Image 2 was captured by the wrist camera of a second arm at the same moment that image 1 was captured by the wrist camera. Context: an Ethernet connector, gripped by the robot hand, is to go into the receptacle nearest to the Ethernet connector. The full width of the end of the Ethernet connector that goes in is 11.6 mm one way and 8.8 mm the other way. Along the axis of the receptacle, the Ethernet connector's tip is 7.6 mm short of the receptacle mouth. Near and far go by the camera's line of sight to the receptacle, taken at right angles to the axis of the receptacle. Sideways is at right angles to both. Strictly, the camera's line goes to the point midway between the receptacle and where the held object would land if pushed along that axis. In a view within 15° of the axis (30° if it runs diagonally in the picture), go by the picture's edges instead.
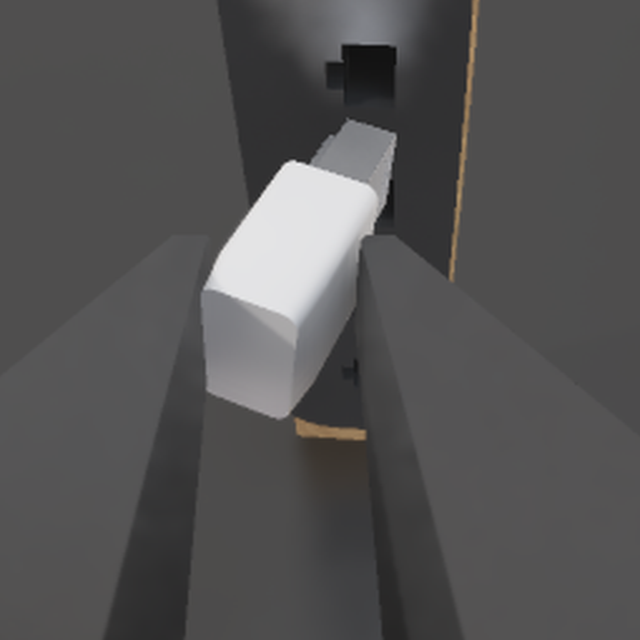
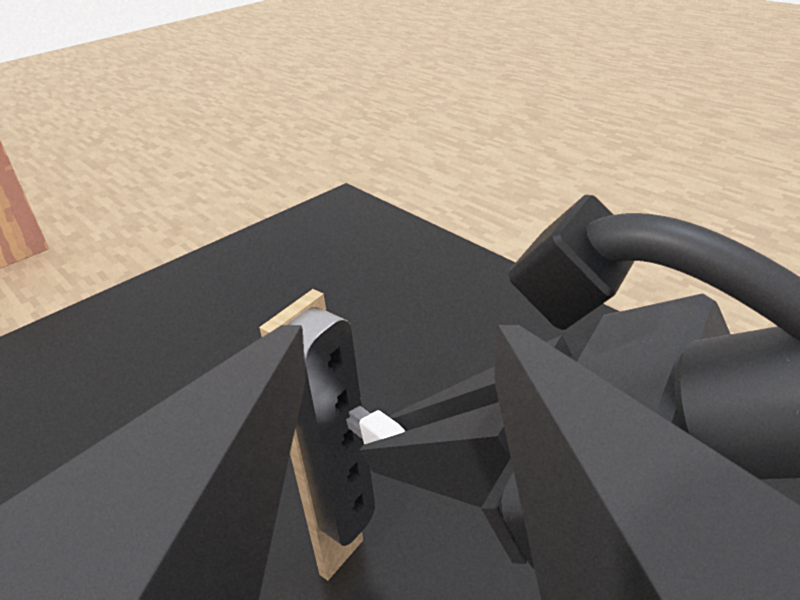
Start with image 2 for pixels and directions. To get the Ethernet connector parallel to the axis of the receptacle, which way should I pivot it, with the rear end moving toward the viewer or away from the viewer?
Away
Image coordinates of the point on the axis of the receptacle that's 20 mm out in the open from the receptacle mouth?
(374, 418)
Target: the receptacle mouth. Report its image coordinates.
(342, 401)
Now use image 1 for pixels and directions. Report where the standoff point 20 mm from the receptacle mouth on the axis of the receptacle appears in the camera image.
(357, 200)
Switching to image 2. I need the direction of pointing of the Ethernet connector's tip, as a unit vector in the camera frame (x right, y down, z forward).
[-0.56, -0.24, 0.79]
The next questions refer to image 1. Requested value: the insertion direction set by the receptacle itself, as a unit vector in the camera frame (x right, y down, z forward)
[0.12, -0.79, 0.60]
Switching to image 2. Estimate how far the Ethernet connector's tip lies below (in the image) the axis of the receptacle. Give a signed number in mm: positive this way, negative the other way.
4.2
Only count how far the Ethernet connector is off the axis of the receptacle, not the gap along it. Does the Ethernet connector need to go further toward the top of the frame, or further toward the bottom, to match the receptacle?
Further toward the top
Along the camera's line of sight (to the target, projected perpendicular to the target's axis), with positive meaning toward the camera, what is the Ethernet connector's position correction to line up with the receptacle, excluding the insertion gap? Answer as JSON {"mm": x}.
{"mm": 6.7}
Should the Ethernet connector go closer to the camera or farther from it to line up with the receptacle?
Closer
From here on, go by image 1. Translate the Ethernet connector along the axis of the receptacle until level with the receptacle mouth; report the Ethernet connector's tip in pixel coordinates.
(371, 117)
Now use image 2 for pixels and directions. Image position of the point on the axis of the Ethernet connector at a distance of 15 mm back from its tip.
(372, 430)
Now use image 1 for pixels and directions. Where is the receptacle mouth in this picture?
(369, 77)
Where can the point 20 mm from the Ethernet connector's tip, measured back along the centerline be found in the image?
(309, 254)
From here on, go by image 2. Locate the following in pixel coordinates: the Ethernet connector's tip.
(356, 418)
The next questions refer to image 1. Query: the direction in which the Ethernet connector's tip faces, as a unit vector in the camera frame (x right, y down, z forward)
[0.40, -0.57, 0.72]
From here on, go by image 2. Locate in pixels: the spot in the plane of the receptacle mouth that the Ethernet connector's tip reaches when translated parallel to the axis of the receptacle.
(345, 412)
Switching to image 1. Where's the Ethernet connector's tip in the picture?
(367, 160)
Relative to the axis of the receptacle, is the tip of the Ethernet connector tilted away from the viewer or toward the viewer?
Away
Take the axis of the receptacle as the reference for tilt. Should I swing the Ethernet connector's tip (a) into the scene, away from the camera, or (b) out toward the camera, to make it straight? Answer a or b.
b
